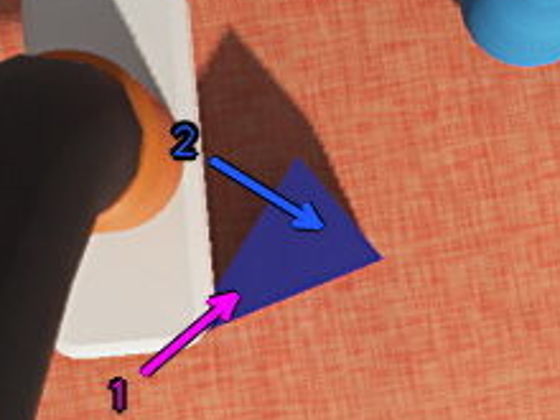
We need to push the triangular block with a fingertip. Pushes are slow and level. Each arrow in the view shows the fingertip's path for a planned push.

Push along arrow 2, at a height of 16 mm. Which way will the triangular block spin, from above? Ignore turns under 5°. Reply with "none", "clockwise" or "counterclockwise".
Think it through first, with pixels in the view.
The push goes from (213, 160) to (318, 225).
In the view, it goes mostly right.
The center of mass is at (288, 249).
The push's line passes above the center of mass.
Pushing right, above the center of mass, turns it clockwise.
Answer: clockwise
